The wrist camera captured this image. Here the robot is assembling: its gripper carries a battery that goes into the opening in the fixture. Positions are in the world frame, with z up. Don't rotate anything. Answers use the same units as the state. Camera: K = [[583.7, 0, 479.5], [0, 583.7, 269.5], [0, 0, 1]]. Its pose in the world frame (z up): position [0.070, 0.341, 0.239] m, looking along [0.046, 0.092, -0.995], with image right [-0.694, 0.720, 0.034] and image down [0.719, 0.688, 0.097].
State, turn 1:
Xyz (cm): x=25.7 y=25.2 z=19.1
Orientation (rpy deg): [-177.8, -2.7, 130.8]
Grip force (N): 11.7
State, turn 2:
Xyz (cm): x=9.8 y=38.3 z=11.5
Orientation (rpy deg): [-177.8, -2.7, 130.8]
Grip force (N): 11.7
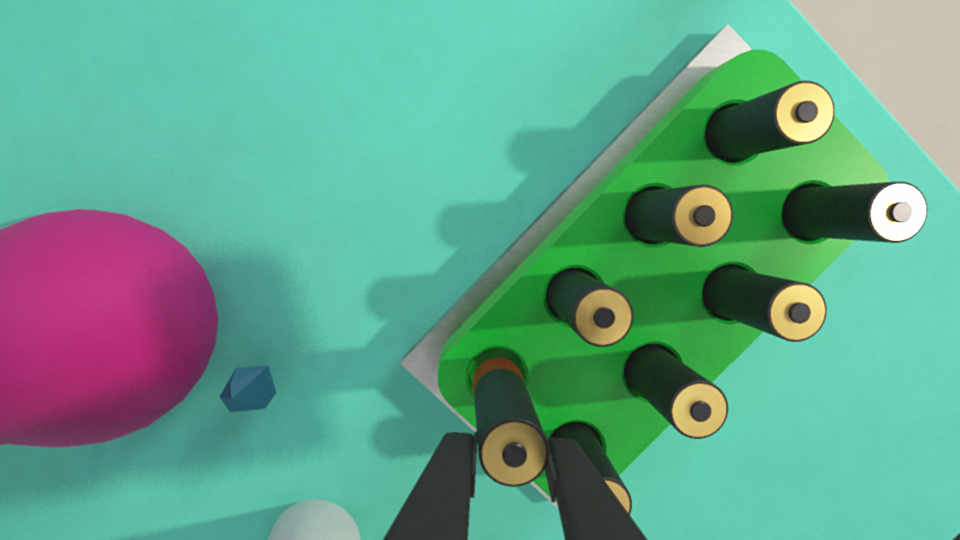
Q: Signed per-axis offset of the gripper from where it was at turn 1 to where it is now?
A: x=-15.9 y=13.1 z=-7.6

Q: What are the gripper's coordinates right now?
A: x=9.8 y=38.3 z=11.5

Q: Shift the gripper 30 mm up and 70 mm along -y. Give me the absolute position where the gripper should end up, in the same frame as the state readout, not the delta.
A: x=9.8 y=31.3 z=14.5
